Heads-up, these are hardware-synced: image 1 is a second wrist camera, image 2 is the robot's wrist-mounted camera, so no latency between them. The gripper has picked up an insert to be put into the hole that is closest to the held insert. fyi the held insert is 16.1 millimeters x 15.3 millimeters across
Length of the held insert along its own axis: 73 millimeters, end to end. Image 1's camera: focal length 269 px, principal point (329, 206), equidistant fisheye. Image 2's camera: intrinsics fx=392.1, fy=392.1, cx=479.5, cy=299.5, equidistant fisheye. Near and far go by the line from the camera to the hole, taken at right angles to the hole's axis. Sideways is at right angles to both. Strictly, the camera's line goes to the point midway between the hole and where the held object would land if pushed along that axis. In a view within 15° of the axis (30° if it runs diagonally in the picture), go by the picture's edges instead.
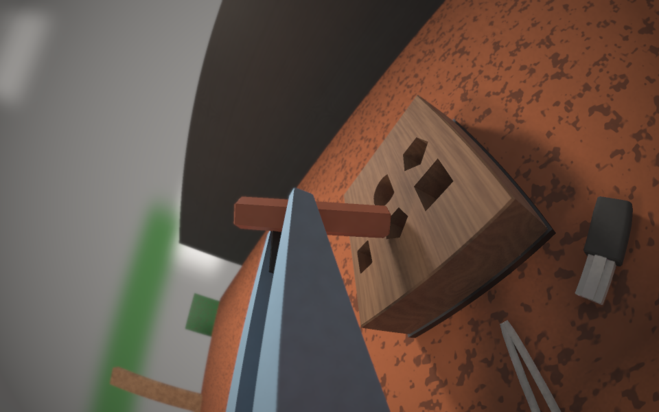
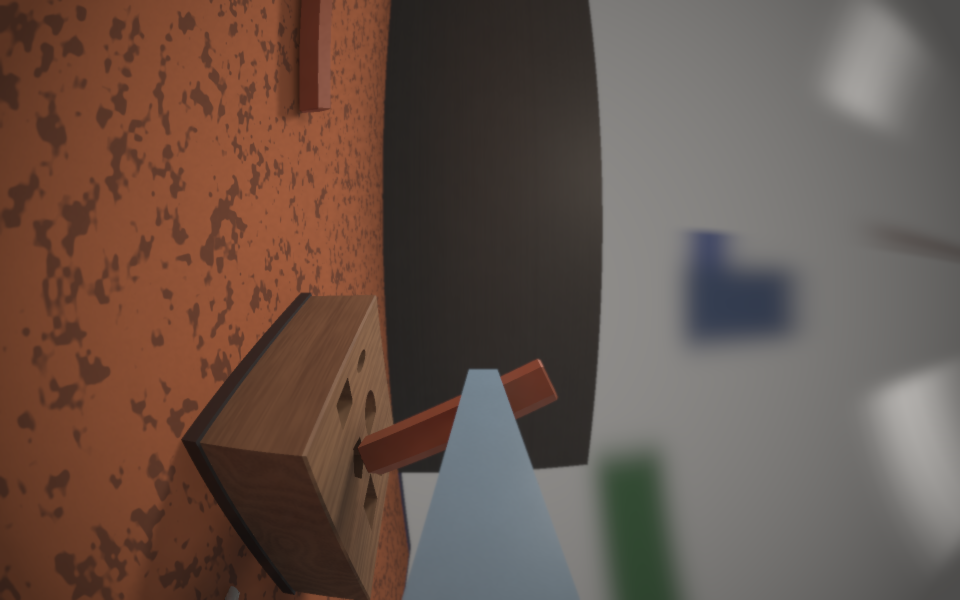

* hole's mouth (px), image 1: (395, 224)
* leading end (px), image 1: (387, 222)
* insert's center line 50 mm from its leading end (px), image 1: (284, 216)
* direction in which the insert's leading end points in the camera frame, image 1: [1.00, 0.06, 0.02]
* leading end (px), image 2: (369, 457)
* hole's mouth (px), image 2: (358, 459)
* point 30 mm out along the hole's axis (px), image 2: (436, 461)
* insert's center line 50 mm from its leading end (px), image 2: (488, 407)
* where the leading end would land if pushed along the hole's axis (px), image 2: (358, 456)
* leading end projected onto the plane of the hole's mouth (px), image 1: (394, 225)
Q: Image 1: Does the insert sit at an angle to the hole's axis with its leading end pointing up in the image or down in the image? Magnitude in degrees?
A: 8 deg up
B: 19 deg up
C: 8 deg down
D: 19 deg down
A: B
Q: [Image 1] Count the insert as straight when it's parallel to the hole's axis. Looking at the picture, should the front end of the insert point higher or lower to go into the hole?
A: lower
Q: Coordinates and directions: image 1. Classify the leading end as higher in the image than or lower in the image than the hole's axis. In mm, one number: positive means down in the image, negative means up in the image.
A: 1.0
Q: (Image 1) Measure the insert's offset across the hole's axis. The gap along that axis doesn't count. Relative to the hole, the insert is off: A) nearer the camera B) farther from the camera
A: B
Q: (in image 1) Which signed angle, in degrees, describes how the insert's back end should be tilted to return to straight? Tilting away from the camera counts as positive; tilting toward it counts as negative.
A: -19°
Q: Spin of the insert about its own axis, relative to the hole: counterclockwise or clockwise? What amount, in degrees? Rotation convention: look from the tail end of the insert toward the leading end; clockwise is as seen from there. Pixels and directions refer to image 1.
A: 0 deg
